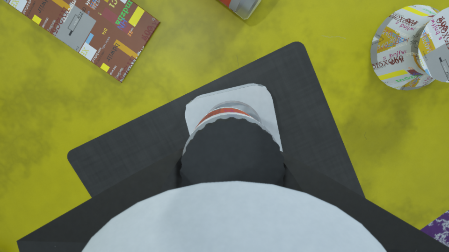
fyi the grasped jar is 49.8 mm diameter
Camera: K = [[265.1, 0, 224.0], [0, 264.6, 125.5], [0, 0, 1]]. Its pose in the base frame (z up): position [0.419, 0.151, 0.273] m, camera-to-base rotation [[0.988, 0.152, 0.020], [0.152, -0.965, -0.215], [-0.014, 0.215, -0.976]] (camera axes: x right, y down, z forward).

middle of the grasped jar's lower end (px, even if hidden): [227, 138]
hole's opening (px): [232, 130]
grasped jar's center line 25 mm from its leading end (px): [228, 144]
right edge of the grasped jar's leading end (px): [256, 138]
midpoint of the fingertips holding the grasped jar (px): [230, 157]
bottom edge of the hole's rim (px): [232, 157]
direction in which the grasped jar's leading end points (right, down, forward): [-0.02, -0.12, 0.99]
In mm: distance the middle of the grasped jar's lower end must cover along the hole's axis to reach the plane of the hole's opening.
Hard to tell from nearly end-on: probably 23 to 49 mm. A look from the side would settle it.
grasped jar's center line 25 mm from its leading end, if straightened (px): [226, 147]
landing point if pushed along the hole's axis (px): [227, 127]
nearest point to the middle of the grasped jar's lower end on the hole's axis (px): [233, 141]
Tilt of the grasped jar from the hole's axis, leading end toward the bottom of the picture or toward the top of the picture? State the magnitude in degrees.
down, 6°
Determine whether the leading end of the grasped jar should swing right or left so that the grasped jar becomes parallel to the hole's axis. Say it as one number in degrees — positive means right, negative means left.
2
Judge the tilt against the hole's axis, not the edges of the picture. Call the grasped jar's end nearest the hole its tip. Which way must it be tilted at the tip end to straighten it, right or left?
right
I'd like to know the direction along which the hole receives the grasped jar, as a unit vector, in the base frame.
[0.00, 0.00, -1.00]
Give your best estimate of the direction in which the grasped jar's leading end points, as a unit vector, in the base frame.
[-0.02, -0.10, -0.99]
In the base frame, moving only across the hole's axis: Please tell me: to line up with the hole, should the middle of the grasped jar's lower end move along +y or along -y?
-y
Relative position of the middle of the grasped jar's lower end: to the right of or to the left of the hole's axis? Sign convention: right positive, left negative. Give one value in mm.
-4.7
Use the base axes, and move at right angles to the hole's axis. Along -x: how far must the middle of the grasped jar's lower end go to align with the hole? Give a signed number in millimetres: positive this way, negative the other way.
-5.1
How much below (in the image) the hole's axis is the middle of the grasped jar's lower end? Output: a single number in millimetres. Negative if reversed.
-2.7
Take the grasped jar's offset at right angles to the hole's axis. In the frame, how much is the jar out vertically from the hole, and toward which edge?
2.7 mm, toward the top edge
